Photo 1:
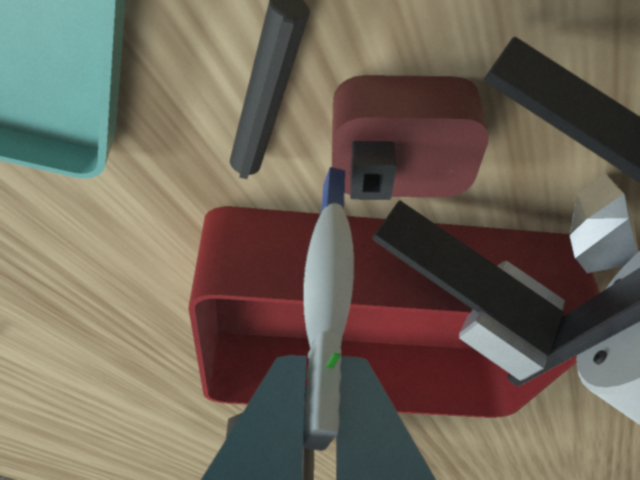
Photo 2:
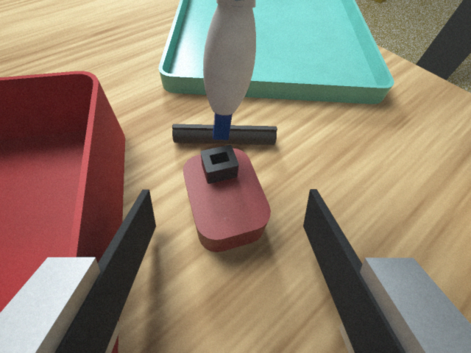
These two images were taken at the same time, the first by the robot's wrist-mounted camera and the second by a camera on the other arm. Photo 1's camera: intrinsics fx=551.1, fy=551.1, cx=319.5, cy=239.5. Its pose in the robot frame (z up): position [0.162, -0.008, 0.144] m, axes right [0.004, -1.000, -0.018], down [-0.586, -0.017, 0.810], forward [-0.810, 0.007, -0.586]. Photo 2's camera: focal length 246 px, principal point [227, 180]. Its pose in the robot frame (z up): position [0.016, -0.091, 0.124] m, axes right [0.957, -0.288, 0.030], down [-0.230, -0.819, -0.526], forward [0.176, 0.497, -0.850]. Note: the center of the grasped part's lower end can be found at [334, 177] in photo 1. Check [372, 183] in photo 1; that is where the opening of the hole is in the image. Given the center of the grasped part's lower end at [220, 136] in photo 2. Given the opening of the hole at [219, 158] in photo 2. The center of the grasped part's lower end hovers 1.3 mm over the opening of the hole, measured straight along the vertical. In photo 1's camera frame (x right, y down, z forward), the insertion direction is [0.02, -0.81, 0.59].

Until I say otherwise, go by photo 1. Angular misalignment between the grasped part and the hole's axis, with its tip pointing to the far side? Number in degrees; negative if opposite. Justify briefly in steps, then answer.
Tip at [334, 177]
50 mm back along its center line: [326, 317]
If it were straight, that would be at [333, 327]
The difference has a component of 8.7 px to the near side
At about 1.91 px/mm, that's 8.7 / 1.91 = 4.6 mm
Its rear end leans asin(4.6 / 50) = 5° that way, so its tip points to the far side
=> 5
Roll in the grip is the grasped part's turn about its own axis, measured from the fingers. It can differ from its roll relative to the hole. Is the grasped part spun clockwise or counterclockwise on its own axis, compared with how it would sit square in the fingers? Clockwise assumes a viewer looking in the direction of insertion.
Clockwise
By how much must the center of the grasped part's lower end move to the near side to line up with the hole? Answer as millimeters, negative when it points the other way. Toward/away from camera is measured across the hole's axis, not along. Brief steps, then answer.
Photo 1: tip at [334, 177], hole at [372, 183]
Photo 2: tip at [220, 136], hole at [219, 158]
Let g be the gap along the axis, d the offset away from photo 1's camera, and s the offset to the right in photo 1
s ≈ -11.6 mm
In photo 1 it looks -2.6 mm out along the axis: 0.75 g + 0.66 d + 0.03 s = -2.6
In photo 2 it looks 0.6 mm across the axis (right is positive): -0.94 d + 0.34 s = 0.6
Solving: g = 1.3 mm, d = -4.8 mm
=> -4.8
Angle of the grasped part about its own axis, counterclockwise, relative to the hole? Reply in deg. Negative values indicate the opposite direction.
-14
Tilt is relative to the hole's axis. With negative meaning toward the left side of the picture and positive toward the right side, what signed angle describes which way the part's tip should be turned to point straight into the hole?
-2°
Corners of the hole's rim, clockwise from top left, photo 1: [363, 173], [383, 173], [380, 192], [361, 192]
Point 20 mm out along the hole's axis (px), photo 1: [375, 235]
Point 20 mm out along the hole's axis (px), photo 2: [219, 128]
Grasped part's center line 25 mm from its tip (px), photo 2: [225, 93]
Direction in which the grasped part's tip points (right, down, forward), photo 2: [-0.10, 0.57, 0.81]
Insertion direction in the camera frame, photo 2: [-0.03, 0.53, 0.85]
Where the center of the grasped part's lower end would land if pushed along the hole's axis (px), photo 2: [220, 138]
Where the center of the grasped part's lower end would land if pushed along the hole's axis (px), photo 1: [334, 173]
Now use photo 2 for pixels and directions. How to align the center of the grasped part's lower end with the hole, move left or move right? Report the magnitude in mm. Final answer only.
0.5 mm left
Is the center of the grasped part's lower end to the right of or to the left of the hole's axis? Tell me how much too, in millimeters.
0.5 mm right
